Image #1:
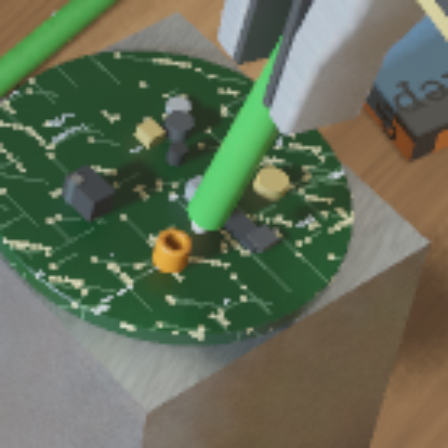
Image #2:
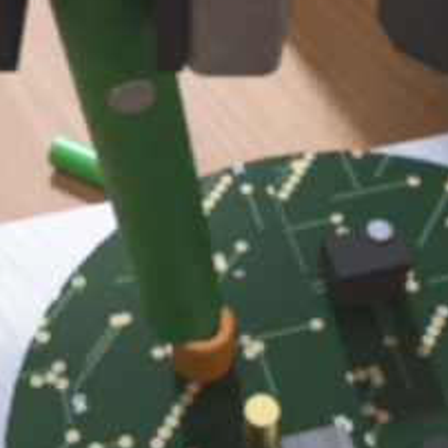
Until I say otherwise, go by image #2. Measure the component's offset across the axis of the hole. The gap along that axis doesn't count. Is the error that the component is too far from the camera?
No

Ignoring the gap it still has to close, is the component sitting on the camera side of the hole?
Yes

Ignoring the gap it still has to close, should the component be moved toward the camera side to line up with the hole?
No

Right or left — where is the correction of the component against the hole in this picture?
Right

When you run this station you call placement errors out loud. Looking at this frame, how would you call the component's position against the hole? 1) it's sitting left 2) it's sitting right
1

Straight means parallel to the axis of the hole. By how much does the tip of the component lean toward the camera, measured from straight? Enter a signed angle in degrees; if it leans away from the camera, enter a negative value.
-5°

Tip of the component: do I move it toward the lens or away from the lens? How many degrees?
Toward the lens, 5°

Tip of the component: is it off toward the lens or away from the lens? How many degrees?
Away from the lens, 5°

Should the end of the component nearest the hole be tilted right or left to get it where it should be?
left

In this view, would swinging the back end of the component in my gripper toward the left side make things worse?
Yes
